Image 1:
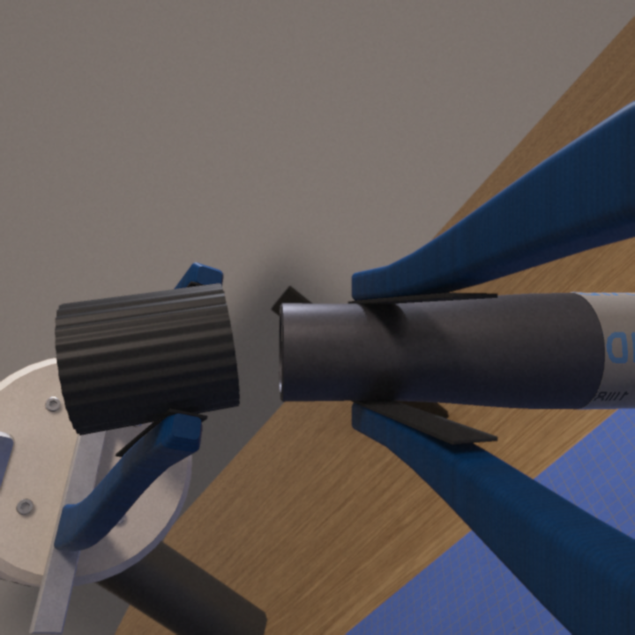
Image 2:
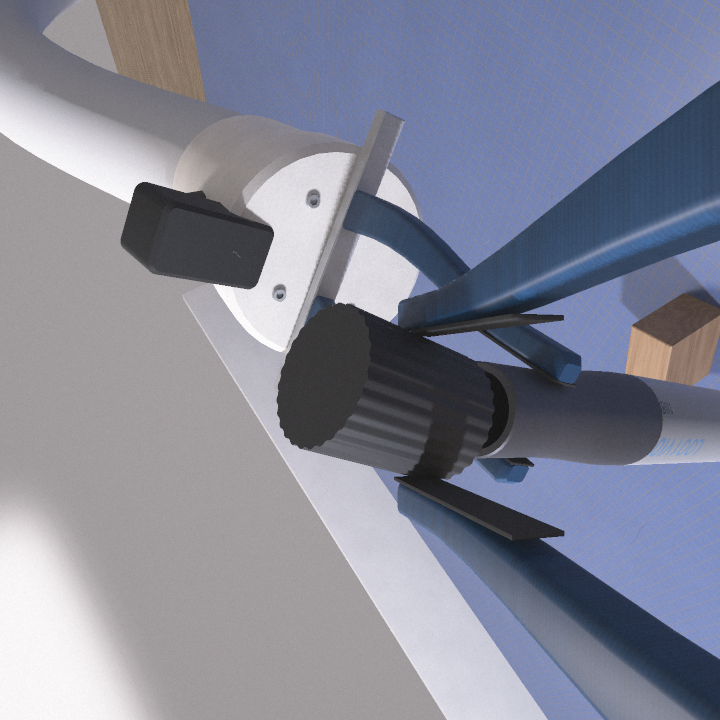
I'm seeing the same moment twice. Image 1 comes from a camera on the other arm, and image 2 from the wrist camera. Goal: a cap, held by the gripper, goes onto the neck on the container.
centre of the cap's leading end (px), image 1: (228, 344)
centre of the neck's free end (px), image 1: (280, 352)
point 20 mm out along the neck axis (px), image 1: (173, 353)
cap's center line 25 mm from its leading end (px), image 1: (90, 366)
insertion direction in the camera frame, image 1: [1.00, 0.00, 0.10]
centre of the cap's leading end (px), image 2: (441, 416)
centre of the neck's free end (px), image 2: (475, 409)
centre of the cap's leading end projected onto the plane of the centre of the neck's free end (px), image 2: (474, 418)
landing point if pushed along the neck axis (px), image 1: (280, 344)
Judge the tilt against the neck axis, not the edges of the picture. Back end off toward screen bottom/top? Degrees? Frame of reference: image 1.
Toward screen bottom, 9°
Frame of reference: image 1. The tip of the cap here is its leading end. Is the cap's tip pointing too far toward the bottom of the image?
No
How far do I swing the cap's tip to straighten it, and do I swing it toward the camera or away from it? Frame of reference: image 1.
8°, toward the camera
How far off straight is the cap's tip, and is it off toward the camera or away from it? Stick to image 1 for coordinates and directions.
8°, away from the camera
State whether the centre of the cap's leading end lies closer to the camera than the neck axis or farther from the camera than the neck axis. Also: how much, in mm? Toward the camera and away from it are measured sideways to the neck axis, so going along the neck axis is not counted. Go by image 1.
farther, 0.7 mm
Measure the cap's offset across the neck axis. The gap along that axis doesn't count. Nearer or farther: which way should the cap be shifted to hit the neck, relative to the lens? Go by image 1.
Nearer
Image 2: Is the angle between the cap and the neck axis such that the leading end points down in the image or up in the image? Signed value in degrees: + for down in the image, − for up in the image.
11
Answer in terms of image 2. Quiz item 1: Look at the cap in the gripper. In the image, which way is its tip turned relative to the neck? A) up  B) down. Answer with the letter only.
B
